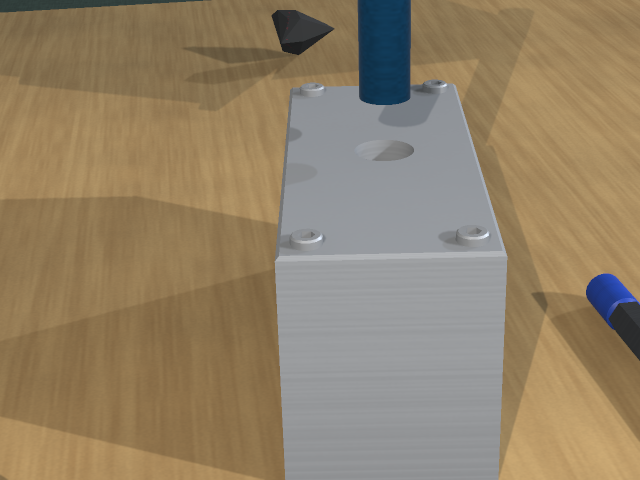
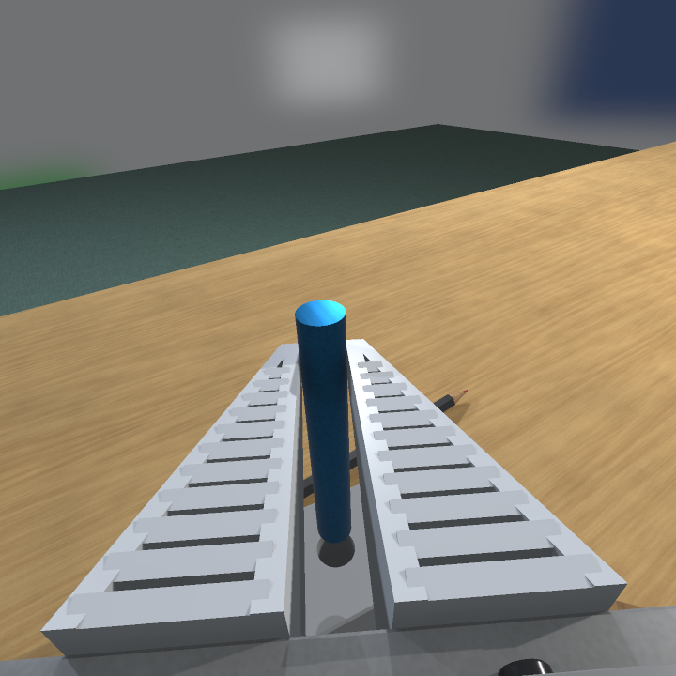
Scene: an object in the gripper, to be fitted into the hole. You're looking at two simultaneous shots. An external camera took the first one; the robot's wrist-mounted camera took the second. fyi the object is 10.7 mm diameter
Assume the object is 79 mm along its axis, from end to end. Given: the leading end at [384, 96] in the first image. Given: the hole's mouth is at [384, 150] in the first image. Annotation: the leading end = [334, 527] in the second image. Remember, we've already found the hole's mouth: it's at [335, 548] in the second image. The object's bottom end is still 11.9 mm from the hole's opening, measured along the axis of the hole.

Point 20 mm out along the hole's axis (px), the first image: [383, 58]
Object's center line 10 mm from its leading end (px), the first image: [384, 50]
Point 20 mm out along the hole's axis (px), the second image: [333, 512]
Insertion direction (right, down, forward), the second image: [0.04, 0.82, 0.57]
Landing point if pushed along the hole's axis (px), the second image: [335, 547]
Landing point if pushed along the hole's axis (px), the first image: [385, 150]
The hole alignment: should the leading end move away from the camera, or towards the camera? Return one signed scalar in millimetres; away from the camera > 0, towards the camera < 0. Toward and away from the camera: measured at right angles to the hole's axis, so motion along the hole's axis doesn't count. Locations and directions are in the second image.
0
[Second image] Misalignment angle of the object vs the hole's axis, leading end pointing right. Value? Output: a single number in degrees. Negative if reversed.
0
